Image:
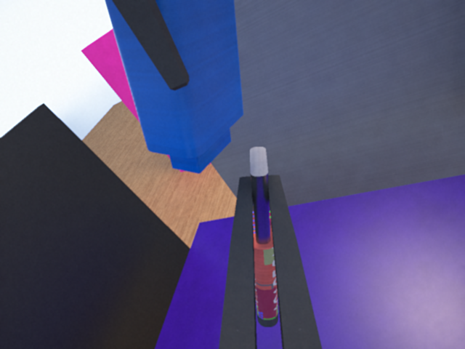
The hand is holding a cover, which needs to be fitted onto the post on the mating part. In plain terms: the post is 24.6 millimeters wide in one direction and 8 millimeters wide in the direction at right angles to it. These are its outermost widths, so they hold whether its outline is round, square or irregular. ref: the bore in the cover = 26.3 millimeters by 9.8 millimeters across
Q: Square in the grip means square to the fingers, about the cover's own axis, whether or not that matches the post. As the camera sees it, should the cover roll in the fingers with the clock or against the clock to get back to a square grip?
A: against the clock
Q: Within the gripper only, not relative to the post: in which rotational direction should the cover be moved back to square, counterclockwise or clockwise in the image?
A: Counterclockwise
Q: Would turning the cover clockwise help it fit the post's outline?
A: No.
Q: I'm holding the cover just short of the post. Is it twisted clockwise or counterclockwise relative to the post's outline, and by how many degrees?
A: Clockwise, 24 degrees.
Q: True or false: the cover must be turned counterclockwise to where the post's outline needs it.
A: True
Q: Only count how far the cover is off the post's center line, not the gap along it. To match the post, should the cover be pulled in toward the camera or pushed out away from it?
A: Pulled in
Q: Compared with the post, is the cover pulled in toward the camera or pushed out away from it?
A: Pushed out
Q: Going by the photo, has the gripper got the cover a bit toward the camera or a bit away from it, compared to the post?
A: A bit away from the camera, 6.1 mm.
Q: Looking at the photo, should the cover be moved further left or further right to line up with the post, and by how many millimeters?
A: Further right, 25.9 mm
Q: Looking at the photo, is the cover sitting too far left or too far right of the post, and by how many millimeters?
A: Too far left, 25.9 mm
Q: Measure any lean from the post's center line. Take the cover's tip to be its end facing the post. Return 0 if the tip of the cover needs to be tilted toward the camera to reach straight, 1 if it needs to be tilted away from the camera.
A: 1
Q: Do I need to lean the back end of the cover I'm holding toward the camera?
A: Yes.
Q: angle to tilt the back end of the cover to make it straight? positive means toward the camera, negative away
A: +3°
